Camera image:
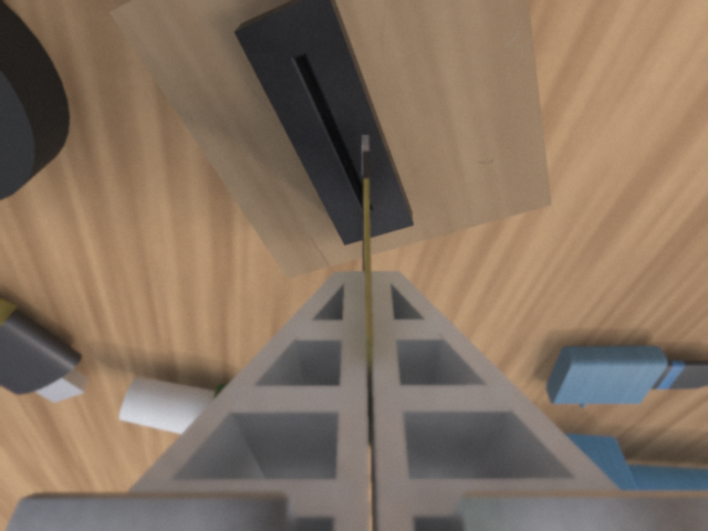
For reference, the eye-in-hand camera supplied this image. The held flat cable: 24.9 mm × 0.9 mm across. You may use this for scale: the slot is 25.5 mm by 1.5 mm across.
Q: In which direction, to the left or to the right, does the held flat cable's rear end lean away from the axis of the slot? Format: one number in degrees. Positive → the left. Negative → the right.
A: -1
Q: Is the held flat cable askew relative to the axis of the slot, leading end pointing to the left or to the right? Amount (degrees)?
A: 1 degree left
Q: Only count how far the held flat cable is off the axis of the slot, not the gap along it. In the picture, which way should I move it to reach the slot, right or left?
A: left
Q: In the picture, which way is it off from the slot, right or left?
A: right
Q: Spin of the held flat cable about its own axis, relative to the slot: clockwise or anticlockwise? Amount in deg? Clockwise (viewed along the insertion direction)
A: 20 degrees clockwise
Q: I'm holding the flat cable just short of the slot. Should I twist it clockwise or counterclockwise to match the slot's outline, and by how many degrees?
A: Counterclockwise, 20 degrees.
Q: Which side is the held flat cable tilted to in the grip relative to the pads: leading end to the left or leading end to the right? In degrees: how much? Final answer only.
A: 0 degrees
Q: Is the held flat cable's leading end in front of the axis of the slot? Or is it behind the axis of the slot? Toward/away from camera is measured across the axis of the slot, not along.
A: behind
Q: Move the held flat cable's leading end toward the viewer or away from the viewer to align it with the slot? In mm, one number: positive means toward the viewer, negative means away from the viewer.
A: 9.5
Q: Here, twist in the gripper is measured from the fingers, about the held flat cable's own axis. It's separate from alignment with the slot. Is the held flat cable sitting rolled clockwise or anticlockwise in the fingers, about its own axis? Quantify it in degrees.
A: 0 degrees
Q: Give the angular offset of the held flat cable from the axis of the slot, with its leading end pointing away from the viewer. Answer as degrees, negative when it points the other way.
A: -6
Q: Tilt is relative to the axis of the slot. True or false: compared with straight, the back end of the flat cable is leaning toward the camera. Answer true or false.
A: false
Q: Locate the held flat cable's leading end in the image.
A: [365, 204]
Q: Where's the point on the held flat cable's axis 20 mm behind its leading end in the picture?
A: [366, 305]
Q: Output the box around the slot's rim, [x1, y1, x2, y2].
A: [293, 54, 371, 212]
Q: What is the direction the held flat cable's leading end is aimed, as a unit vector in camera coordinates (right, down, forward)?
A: [0.00, -0.73, 0.68]
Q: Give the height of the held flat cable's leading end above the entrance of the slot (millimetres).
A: 1.4
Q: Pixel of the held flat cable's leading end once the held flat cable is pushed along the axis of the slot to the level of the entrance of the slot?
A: [365, 199]
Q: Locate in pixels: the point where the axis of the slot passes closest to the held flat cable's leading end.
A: [336, 147]
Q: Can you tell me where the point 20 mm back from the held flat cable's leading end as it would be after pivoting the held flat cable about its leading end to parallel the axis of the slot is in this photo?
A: [364, 295]
